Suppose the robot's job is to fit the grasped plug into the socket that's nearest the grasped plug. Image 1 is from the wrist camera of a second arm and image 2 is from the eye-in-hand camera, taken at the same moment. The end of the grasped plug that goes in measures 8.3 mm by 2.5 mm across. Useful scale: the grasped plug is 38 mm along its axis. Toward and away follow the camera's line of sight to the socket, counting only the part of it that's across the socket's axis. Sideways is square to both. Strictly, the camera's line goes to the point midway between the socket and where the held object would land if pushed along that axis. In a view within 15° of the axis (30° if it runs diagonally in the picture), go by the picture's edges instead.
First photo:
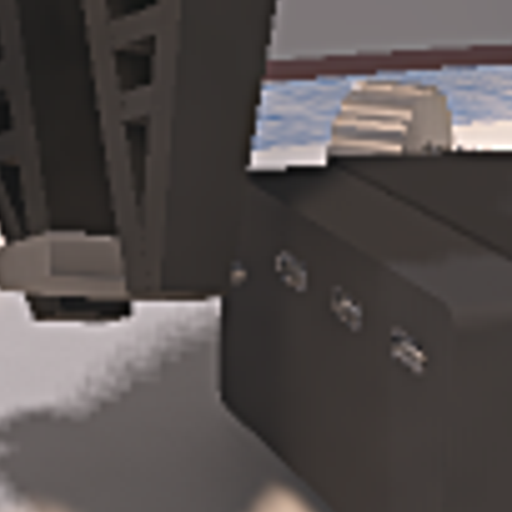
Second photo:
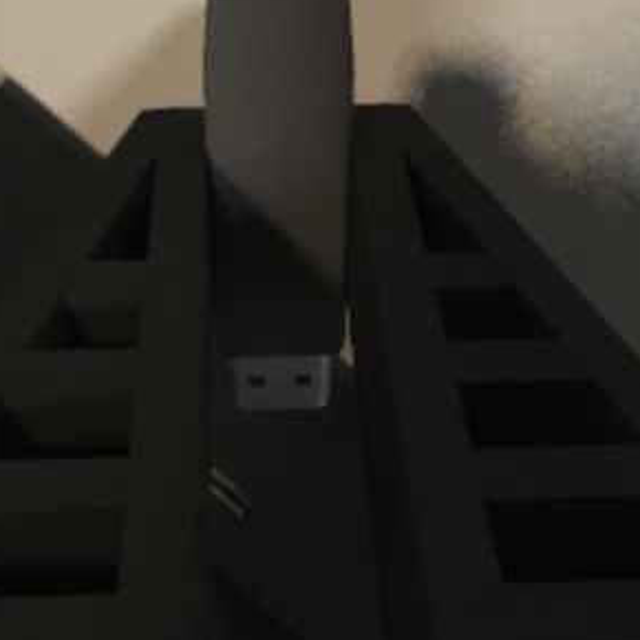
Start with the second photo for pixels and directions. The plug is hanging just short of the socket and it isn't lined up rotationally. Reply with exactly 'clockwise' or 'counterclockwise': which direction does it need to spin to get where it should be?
clockwise

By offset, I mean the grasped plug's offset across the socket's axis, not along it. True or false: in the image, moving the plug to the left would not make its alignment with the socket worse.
False

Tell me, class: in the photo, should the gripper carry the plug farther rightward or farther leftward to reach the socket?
It should carry it farther rightward.

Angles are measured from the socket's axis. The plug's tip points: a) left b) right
b

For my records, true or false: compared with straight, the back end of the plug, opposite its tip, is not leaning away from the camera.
True

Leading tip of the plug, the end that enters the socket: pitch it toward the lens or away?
Toward the lens

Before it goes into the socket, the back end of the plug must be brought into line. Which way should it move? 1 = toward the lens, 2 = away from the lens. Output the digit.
2
